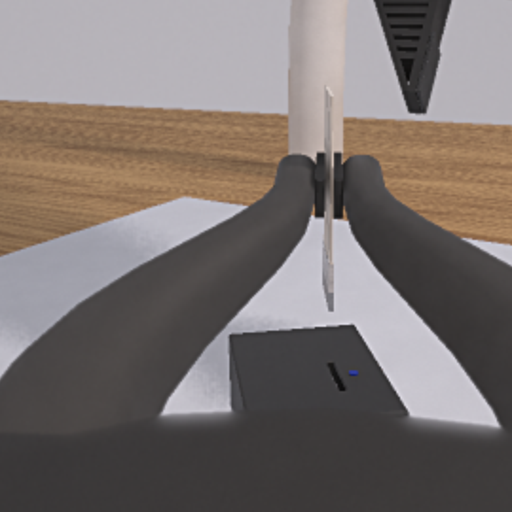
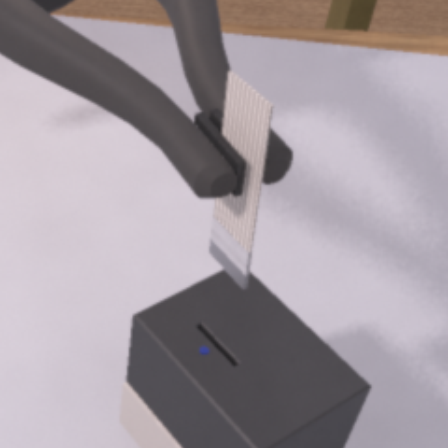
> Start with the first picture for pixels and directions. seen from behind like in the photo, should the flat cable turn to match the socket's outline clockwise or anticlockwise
anticlockwise
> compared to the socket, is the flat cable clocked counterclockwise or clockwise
clockwise
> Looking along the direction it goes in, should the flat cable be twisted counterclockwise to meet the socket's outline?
Yes.
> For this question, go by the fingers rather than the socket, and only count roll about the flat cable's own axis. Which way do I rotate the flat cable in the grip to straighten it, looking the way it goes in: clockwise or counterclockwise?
clockwise
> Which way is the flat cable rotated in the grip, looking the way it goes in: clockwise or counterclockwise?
counterclockwise
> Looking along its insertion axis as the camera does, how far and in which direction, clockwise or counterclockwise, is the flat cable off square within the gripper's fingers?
It's 6° counterclockwise off square in the fingers.
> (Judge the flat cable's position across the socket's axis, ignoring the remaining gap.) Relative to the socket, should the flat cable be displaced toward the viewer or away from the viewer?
Away from the viewer
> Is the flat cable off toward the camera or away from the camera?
toward the camera
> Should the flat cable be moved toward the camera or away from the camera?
away from the camera
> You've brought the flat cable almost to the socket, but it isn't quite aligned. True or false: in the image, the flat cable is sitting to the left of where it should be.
True
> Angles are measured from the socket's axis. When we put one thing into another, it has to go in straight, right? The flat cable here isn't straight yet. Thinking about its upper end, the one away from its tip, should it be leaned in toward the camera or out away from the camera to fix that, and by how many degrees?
Out away from the camera, 4 degrees.
